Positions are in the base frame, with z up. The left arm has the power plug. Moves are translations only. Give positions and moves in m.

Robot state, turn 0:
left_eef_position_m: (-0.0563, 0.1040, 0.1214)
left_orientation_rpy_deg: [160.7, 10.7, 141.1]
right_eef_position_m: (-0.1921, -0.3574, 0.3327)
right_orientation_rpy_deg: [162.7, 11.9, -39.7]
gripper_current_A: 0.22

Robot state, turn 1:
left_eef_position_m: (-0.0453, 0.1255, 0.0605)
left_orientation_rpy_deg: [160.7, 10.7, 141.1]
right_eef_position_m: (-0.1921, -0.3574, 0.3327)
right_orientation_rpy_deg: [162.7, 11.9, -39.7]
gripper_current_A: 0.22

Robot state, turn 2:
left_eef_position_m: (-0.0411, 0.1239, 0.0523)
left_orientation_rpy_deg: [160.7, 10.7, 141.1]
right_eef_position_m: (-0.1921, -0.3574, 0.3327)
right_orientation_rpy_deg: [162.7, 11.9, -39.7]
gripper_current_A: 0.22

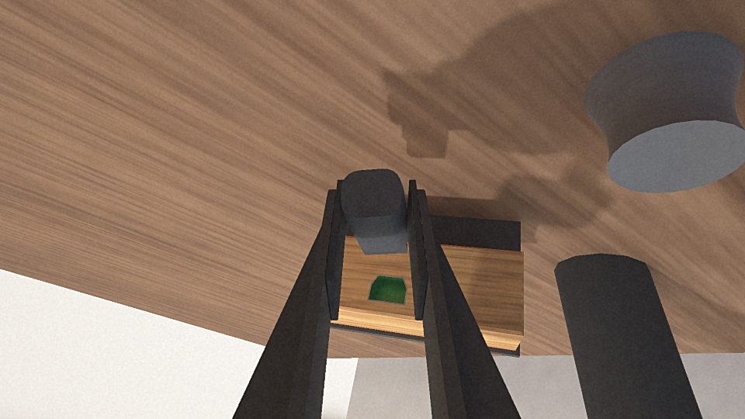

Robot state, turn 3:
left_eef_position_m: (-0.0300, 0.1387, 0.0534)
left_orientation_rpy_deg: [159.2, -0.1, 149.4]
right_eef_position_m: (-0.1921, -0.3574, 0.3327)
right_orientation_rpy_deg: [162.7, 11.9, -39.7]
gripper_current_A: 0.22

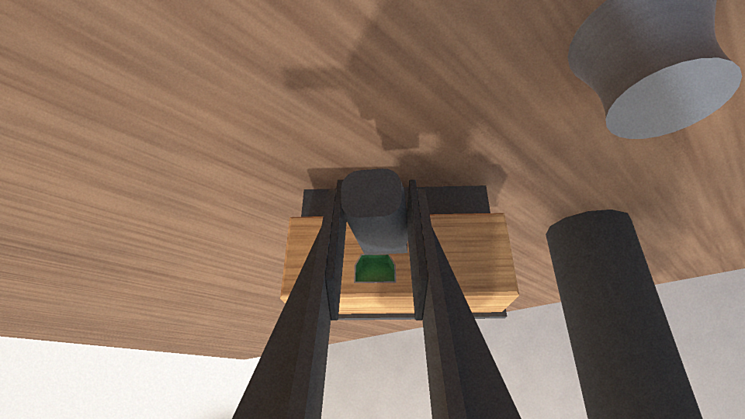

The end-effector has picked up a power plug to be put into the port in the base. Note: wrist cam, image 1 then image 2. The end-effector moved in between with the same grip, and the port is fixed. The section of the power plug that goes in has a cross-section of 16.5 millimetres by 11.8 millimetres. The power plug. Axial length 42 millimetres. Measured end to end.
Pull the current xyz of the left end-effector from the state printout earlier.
(-0.0300, 0.1387, 0.0534)
